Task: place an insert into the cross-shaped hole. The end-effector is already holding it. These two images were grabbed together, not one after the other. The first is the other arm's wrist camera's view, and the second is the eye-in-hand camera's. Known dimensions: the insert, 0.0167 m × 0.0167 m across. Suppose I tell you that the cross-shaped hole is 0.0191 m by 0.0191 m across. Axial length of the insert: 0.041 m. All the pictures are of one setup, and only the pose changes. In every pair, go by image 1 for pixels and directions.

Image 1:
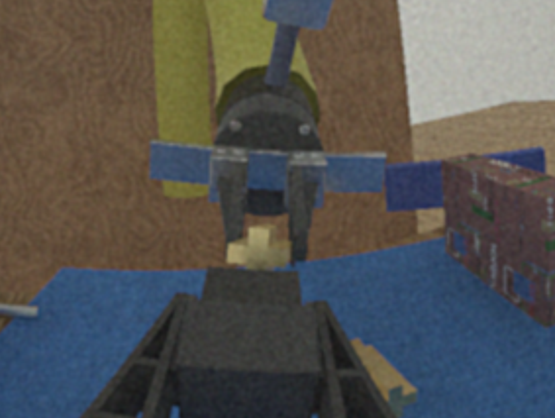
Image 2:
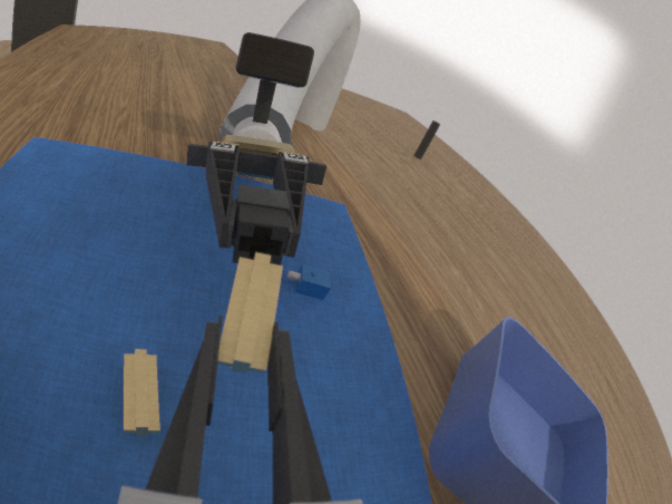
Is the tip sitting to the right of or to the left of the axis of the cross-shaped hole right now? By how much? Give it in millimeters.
0.8 mm right
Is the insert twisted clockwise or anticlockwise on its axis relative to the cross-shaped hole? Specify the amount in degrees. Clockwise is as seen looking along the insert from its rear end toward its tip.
0°
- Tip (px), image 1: (256, 256)
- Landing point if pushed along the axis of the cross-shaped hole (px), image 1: (254, 294)

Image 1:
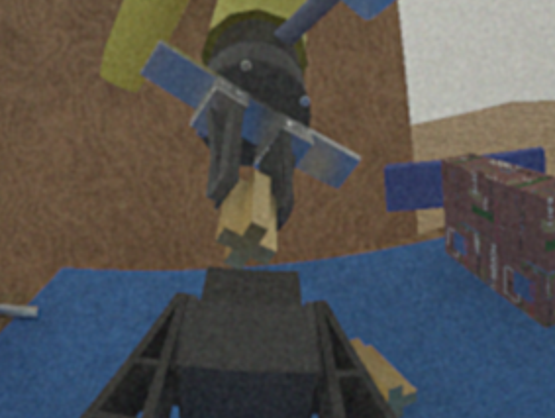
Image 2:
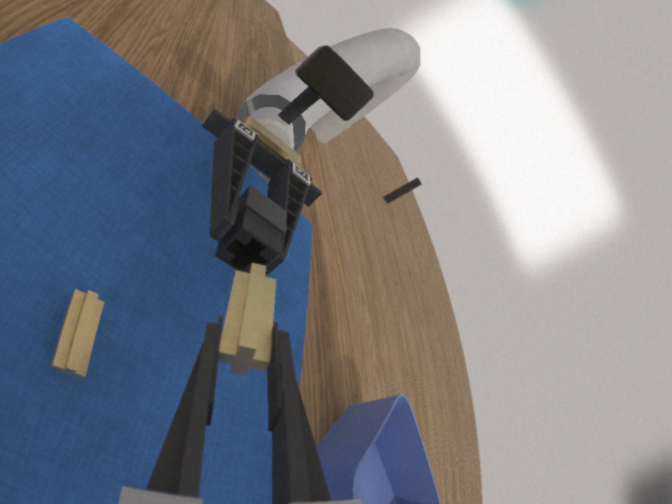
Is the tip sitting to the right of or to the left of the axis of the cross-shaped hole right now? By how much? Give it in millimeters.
2.5 mm left
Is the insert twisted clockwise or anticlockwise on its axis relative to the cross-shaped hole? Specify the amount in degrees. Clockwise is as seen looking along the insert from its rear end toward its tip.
26° anticlockwise
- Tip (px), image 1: (245, 246)
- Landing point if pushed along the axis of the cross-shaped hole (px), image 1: (242, 284)

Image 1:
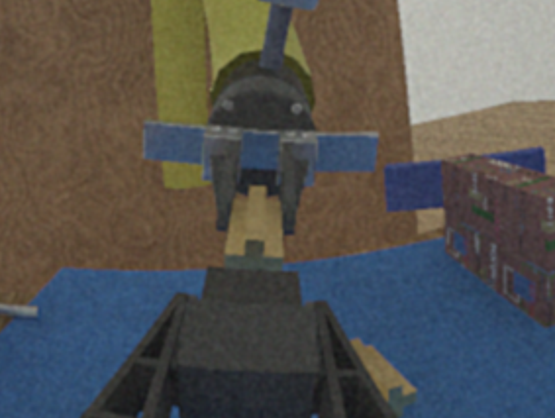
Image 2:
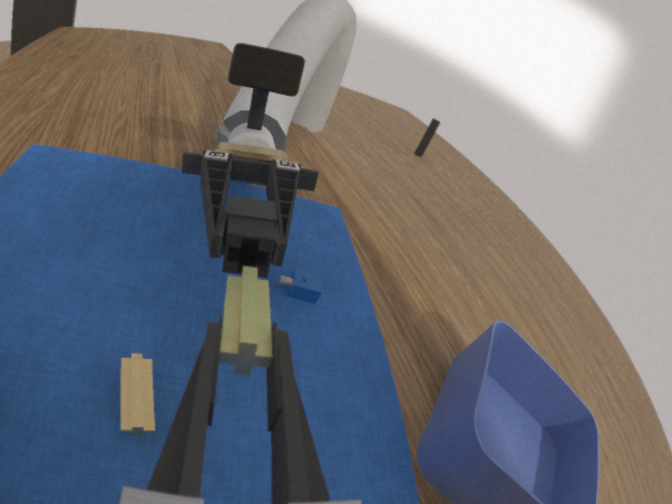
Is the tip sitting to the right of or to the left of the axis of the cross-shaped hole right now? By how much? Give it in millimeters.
0.0 mm
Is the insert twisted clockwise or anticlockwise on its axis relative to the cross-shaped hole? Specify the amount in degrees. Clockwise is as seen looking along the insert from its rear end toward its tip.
0°
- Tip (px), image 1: (253, 263)
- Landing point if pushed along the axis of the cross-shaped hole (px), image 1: (251, 302)
